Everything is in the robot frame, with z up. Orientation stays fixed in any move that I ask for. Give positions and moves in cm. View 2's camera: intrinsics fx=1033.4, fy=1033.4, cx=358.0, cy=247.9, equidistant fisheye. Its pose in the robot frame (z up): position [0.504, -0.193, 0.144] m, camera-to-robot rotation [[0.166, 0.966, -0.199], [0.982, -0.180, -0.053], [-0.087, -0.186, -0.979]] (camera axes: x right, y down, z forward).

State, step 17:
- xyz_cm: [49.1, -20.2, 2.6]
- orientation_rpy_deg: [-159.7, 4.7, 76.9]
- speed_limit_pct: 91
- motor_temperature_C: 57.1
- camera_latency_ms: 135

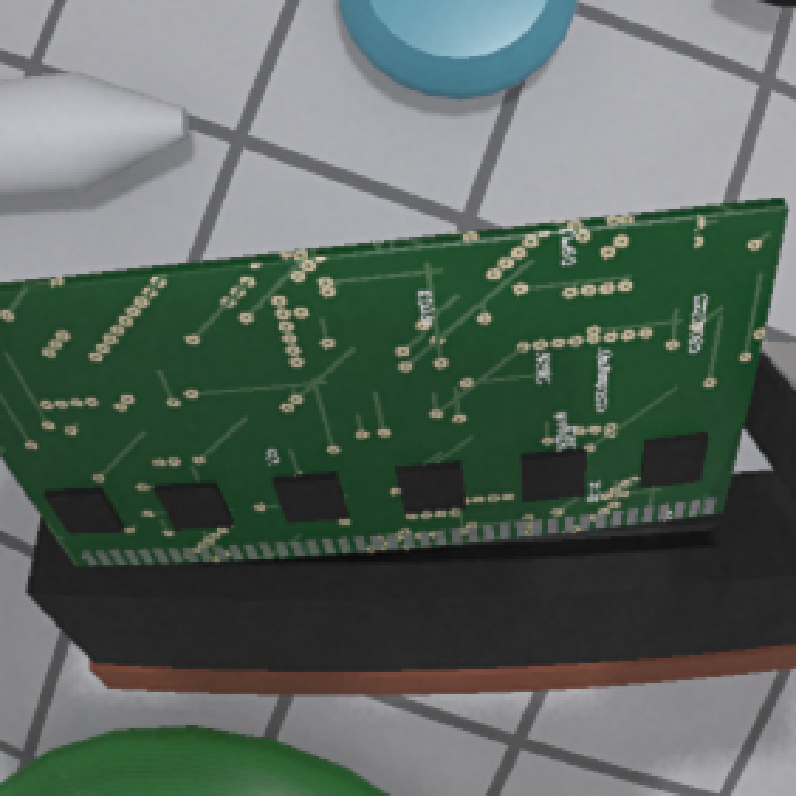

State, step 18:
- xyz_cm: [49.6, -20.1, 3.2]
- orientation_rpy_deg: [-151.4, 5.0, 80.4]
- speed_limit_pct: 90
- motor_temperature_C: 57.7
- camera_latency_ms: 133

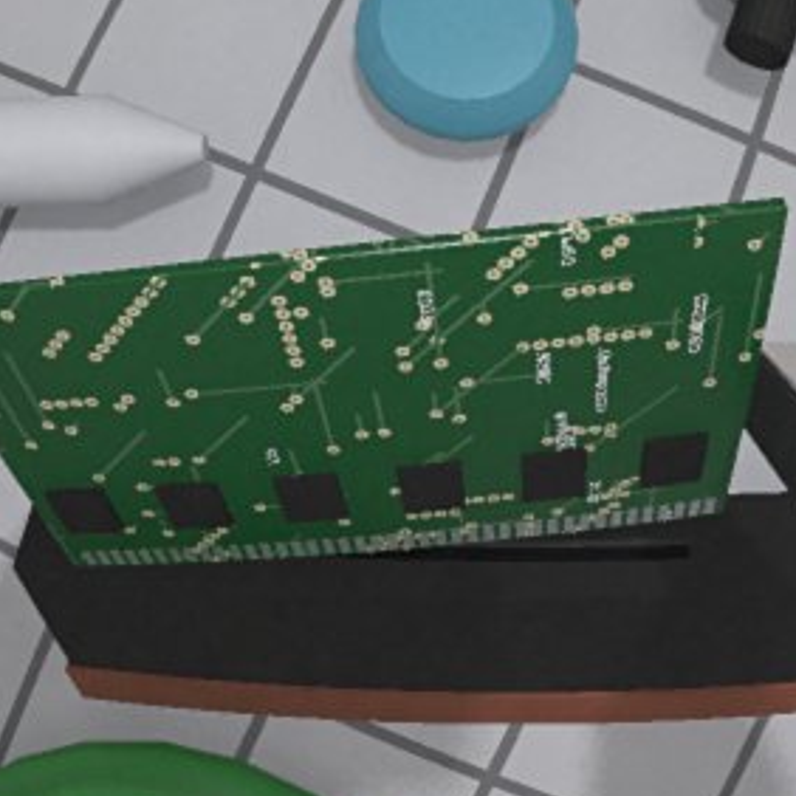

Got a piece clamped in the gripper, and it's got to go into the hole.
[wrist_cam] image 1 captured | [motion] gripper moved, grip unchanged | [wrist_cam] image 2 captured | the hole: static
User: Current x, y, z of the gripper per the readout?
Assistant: [49.6, -20.1, 3.2]

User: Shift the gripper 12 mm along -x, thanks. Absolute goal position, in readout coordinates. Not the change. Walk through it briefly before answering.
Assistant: Now at [49.6, -20.1, 3.2]
Move by [-1.2, 0.0, 0.0]
x: 49.6 - 1.2 = 48.4
y: -20.1 + 0.0 = -20.1
z: 3.2 + 0.0 = 3.2
Answer: [48.4, -20.1, 3.2]

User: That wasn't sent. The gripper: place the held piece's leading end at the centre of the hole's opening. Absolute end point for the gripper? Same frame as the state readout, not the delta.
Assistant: [49.9, -20.1, 1.3]
